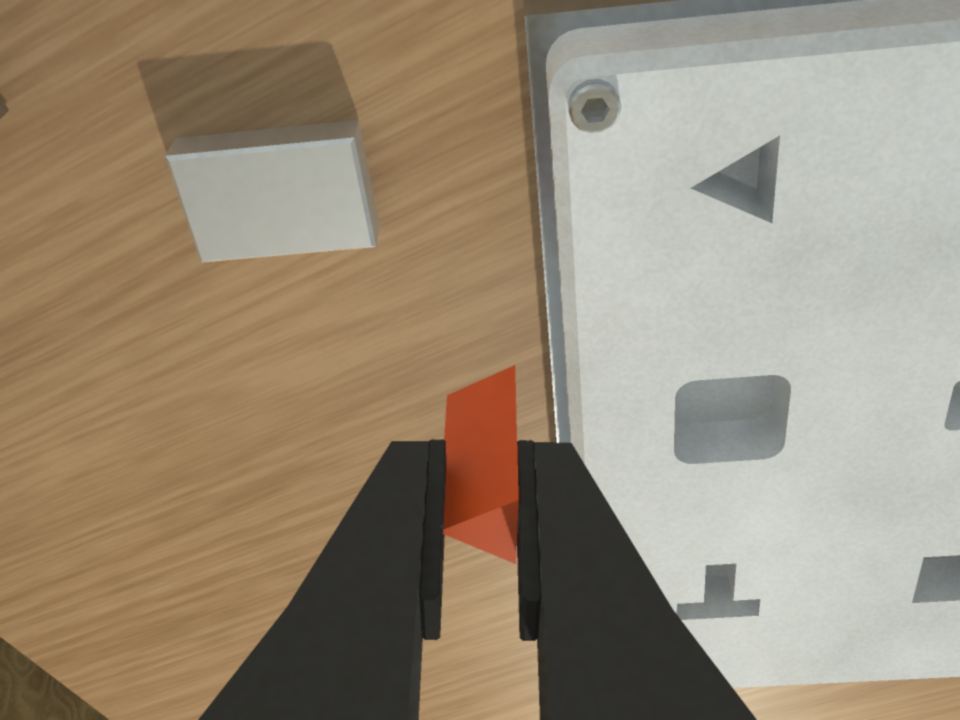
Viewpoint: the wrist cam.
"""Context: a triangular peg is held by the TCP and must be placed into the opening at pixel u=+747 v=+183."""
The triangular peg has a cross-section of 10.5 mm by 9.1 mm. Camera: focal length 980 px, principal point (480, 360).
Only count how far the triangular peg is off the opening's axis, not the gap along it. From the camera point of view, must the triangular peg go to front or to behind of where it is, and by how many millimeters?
To front, 16 mm
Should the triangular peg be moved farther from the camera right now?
No
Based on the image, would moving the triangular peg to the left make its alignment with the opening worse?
Yes
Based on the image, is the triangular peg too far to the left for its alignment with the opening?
Yes
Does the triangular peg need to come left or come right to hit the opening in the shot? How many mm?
Right, 38 mm
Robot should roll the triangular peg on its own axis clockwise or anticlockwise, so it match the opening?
anticlockwise
